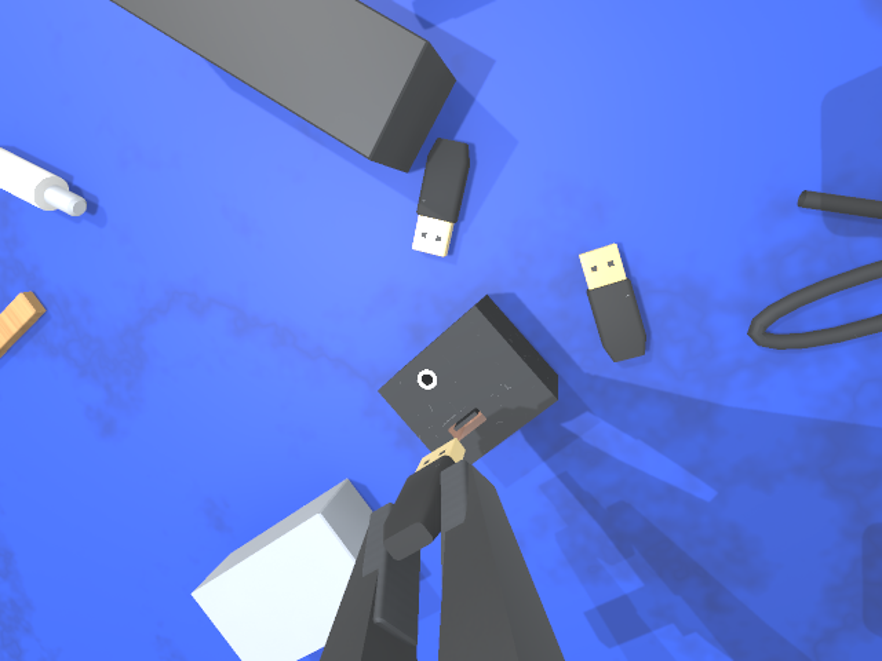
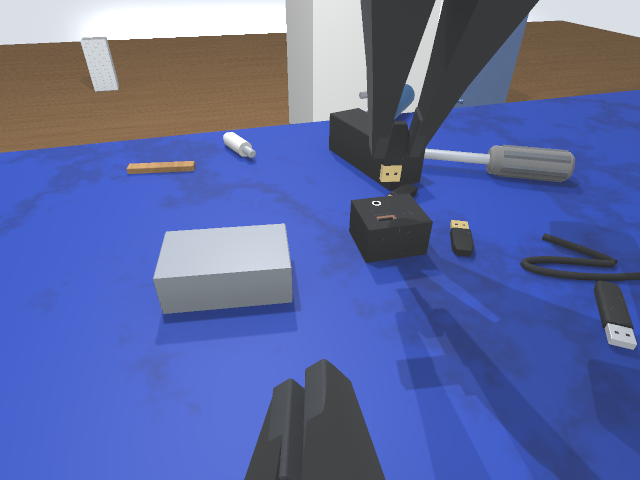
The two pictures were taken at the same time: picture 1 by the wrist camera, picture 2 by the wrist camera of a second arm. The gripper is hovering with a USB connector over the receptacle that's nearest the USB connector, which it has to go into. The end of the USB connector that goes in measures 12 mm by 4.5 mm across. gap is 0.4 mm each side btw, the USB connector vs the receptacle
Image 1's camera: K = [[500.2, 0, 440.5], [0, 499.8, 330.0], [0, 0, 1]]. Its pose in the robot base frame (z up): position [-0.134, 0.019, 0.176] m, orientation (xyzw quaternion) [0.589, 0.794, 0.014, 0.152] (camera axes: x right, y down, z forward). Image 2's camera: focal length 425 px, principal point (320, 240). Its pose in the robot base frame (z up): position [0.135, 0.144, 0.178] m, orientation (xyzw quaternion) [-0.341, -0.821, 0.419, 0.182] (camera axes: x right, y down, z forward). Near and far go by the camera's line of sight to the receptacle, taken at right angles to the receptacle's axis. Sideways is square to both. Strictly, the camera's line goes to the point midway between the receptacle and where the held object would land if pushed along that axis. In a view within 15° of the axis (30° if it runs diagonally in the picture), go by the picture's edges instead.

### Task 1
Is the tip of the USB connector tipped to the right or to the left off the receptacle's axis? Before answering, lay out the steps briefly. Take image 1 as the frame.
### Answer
Tip at (443, 454)
30 mm back along its center line: (417, 519)
If it were straight, that would be at (412, 515)
The difference has a component of 5.5 px to the right
At about 4.69 px/mm, that's 5.5 / 4.69 = 1.2 mm
Its back end leans asin(1.2 / 30) = 2° that way, so its tip points to the left
Answer: left

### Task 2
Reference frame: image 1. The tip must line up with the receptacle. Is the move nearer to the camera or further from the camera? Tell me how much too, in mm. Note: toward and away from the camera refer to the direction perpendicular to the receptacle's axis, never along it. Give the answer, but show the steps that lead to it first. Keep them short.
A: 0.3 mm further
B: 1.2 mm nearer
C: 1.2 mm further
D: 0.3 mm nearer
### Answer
Image 1: tip at (443, 454), receptacle at (467, 424)
Image 2: tip at (389, 180), receptacle at (386, 217)
Let g be the gap along the axis, d the offset away from image 1's camera, and s the offset to the right in image 1
s ≈ -2.4 mm
In image 1 it looks 9.9 mm out along the axis: 0.42 g + 0.91 d + 0.02 s = 9.9
In image 2 it looks 23.7 mm out along the axis: 0.85 g - 0.4 d - 0.35 s = 23.7
Solving: g = 26.3 mm, d = -1.2 mm
Answer: C
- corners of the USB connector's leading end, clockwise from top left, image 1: (421, 458), (456, 436), (466, 450), (431, 470)
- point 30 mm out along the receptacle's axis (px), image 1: (447, 467)
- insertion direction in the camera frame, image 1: [0.23, -0.20, 0.95]
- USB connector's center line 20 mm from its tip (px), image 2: (393, 151)
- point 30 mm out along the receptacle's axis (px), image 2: (391, 177)
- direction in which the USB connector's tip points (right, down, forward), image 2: [-0.03, 0.79, 0.61]
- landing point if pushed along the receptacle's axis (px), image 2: (385, 215)
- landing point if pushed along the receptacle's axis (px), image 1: (461, 418)

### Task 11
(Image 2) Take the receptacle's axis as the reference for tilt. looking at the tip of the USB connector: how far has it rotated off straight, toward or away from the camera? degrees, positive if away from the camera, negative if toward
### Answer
+2°
